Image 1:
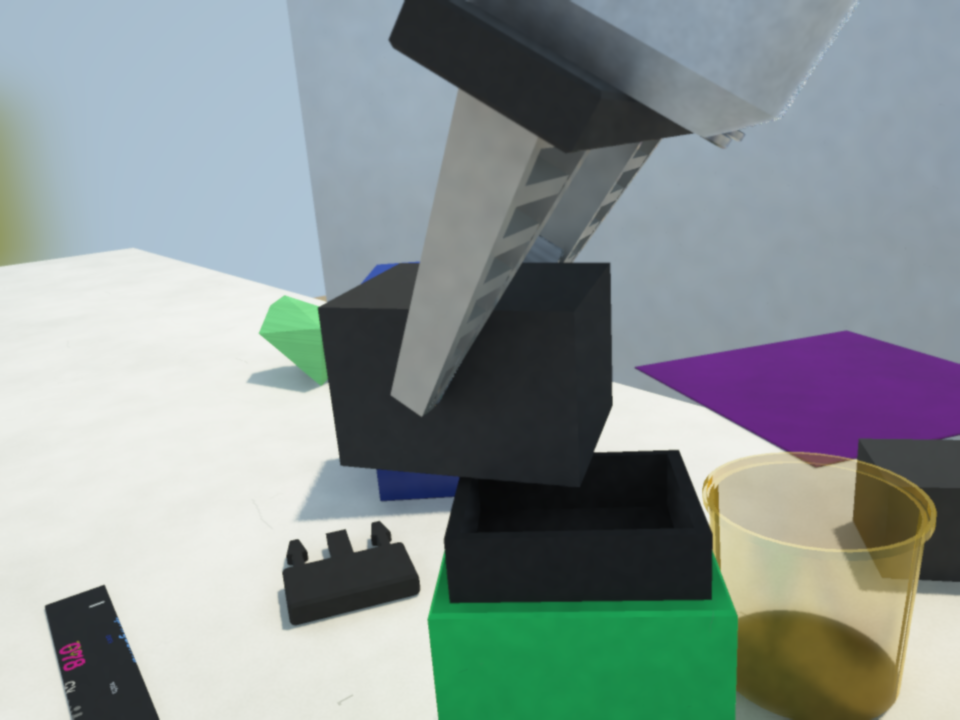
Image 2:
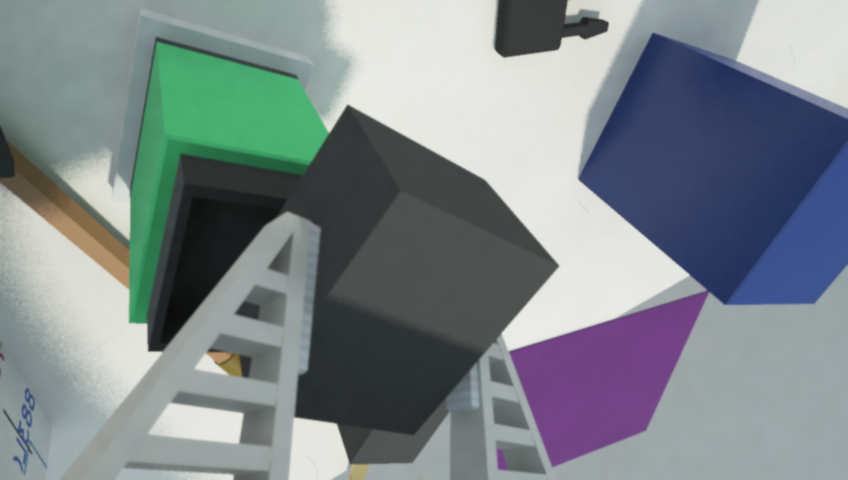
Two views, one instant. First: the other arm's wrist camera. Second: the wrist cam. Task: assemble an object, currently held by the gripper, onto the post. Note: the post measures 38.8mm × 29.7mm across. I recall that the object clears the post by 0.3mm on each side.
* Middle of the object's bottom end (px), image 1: (484, 435)
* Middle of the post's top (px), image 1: (572, 490)
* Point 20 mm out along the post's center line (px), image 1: (567, 373)
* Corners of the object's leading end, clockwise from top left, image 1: (340, 466), (414, 396), (612, 407), (579, 488)
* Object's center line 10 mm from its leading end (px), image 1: (480, 385)
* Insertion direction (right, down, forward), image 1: [0.07, 0.95, 0.29]
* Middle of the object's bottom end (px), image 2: (361, 232)
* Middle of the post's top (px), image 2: (246, 280)
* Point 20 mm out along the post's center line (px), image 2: (263, 353)
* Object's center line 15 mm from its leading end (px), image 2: (382, 280)
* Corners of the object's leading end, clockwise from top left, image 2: (346, 102), (484, 178), (371, 328), (230, 289)
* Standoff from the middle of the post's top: 2.6 mm
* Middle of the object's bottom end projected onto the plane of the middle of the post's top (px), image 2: (357, 225)
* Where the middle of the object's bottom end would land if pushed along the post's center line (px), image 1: (485, 448)
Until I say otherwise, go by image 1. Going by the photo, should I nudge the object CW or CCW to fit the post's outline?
Nudge it 13° CCW.
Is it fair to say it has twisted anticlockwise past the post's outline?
No
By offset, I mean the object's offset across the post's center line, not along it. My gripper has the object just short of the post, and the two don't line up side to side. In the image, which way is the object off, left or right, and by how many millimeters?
Left, 14.8 mm
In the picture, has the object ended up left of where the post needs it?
Yes
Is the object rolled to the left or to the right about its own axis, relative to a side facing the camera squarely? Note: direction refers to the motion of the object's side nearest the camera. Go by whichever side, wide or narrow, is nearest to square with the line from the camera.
Left
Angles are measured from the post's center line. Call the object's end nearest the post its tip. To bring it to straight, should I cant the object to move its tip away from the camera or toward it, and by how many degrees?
Tip toward the camera, 2°
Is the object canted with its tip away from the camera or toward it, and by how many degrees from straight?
Tip away from the camera, 2°
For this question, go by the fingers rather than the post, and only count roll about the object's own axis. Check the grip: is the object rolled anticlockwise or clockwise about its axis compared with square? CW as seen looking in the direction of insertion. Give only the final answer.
Anticlockwise
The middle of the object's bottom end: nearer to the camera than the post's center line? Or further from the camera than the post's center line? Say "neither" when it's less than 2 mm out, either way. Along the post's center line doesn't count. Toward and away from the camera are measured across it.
Further
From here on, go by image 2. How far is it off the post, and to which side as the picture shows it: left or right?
23.8 mm to the right
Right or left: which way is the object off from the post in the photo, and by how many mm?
Right, 23.8 mm
